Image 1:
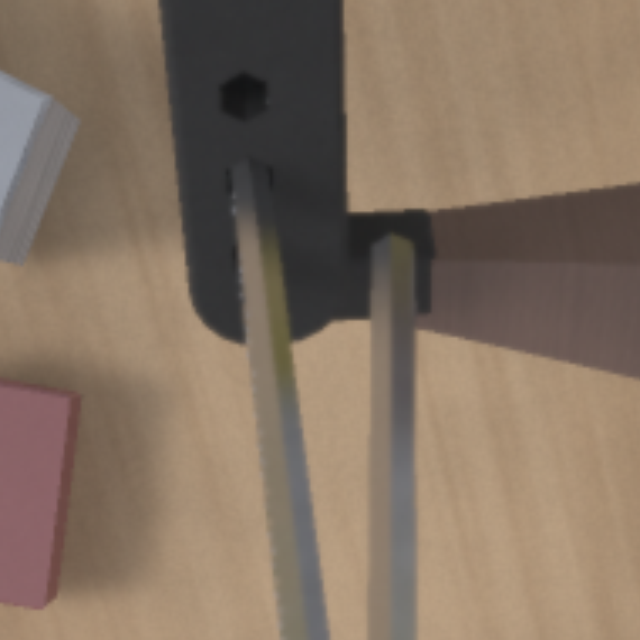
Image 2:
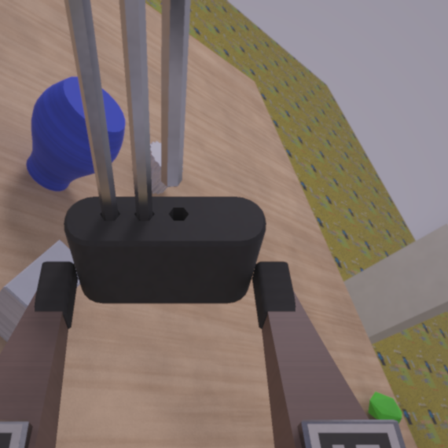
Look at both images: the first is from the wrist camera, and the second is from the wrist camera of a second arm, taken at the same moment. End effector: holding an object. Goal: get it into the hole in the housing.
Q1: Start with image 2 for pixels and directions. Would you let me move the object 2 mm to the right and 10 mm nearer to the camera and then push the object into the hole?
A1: No. That move goes the wrong way. Tilt the object's rear end 7° nearer to the camera, pivoting on its tip. Turn it 5° clockwise, as seen from its rear end. Shift the object 2 mm to the right and 10 mm further from the camera. Then slide it straight in.
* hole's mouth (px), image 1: (244, 97)
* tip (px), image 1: (393, 252)
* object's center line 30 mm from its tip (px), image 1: (393, 523)
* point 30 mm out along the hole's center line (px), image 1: (273, 332)
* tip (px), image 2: (171, 181)
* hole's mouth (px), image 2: (178, 214)
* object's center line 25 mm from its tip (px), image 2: (175, 21)
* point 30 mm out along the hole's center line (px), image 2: (183, 88)
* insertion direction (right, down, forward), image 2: [0.00, 0.55, 0.84]
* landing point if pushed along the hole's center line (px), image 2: (170, 250)
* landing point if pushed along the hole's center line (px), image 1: (366, 110)
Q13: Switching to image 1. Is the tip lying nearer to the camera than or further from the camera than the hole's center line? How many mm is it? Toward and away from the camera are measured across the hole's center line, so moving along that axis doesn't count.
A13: further, 3 mm
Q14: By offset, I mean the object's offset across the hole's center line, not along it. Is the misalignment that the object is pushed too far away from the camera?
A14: Yes
